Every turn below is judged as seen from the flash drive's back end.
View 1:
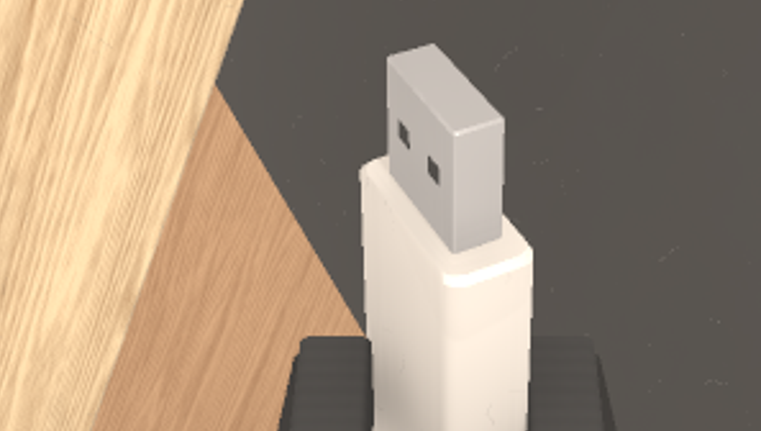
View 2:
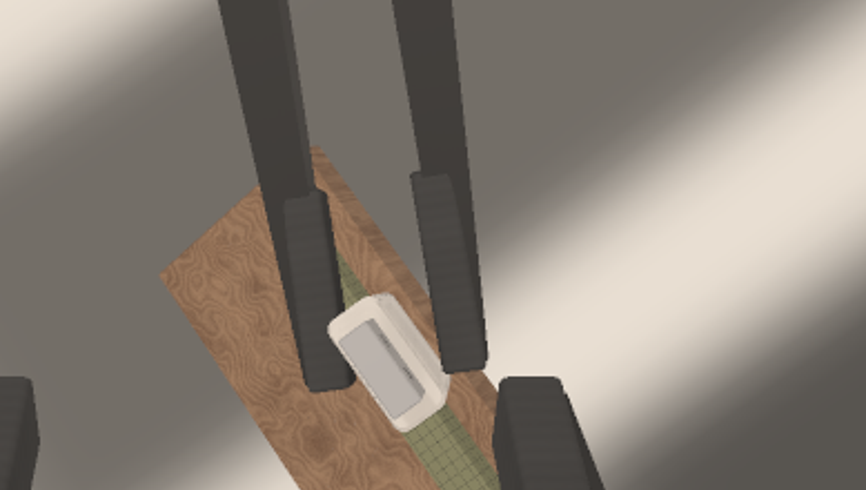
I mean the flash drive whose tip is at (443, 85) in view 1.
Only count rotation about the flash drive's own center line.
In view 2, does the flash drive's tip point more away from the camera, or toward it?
toward

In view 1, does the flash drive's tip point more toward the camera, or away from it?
toward

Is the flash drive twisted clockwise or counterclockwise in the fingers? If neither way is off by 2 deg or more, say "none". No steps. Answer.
clockwise
